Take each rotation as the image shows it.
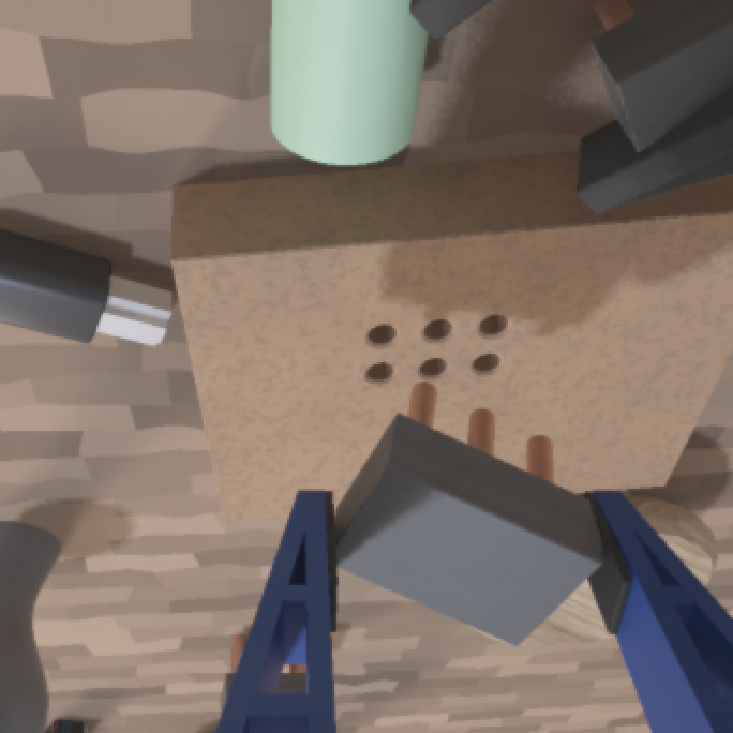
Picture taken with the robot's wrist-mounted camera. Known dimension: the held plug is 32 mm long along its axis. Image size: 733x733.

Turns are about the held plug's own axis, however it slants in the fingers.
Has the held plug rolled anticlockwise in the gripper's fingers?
No
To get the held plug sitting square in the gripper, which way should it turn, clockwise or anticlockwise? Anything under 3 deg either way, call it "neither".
Anticlockwise
